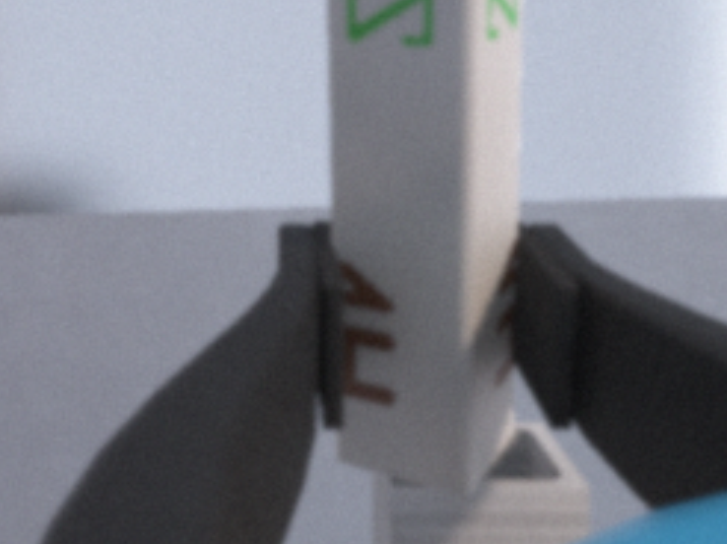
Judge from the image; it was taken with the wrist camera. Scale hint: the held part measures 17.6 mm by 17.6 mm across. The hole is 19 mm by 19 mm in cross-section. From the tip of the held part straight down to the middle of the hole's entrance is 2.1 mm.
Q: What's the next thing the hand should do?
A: Swing the held part's back end 10.3° away from the camera, pivoting on its bottom. Twist it 30.0° counterclockwise, as seen from its back end. Move the held part 6 mm right and 4 mm away from the camera. Then slide it straight in.
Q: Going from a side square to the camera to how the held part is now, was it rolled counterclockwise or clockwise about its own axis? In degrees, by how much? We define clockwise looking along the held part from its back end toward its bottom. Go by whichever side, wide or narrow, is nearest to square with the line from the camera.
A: Clockwise, 22.0°
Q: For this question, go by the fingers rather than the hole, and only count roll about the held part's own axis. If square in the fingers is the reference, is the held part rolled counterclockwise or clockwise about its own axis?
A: Clockwise
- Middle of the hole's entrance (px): (472, 452)
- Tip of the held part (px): (426, 445)
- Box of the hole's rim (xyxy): [390, 427, 566, 480]
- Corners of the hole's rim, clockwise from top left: (390, 427), (529, 427), (566, 480), (407, 480)
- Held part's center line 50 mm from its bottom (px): (426, 53)
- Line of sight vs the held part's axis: 60.4°
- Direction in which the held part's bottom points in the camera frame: [0.04, 0.97, 0.24]
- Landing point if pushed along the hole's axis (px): (426, 461)
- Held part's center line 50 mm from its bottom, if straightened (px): (428, 46)
